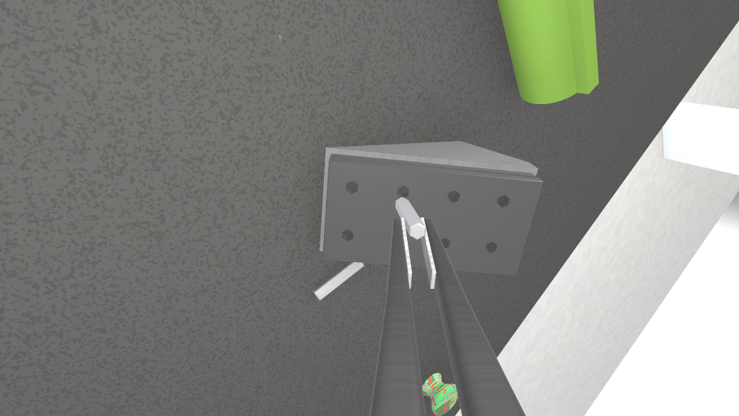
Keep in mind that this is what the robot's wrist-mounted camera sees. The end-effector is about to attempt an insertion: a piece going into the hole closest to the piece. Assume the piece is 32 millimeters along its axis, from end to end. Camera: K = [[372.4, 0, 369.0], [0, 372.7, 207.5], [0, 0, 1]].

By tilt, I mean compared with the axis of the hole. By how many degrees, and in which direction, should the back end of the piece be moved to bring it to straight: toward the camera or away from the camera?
3°, away from the camera

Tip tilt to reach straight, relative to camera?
3° toward the camera.

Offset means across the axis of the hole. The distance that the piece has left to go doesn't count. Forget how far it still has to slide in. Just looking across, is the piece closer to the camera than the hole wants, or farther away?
closer

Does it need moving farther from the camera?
Yes.

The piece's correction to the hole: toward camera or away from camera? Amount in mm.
Away from camera, 1.9 mm.

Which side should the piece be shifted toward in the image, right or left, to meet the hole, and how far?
Right, 2.0 mm

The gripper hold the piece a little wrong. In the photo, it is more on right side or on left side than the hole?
Left side

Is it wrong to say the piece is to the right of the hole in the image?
Yes

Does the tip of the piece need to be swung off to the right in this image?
Yes.

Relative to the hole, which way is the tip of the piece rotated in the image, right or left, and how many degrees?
Left, 5 degrees

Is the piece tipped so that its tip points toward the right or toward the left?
Its tip points toward the left.
